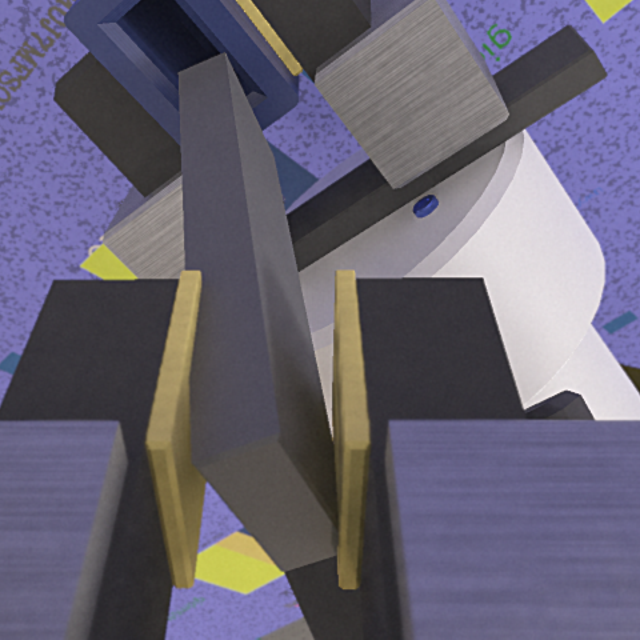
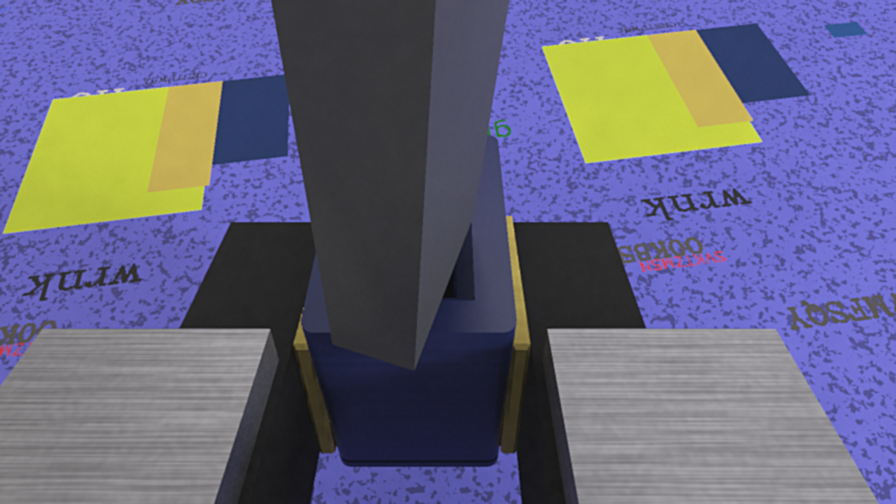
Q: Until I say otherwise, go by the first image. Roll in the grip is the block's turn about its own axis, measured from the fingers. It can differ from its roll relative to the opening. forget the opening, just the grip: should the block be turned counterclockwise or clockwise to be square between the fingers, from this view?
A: clockwise

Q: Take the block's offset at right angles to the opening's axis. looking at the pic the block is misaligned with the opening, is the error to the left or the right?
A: to the right

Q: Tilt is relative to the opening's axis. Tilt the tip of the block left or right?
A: Right

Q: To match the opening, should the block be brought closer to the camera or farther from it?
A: Closer

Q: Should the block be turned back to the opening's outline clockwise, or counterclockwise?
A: counterclockwise

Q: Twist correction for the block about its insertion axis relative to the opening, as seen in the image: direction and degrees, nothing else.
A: counterclockwise 17°

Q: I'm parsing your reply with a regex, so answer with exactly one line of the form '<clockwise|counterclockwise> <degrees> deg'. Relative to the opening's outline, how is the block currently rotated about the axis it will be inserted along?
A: clockwise 17 deg
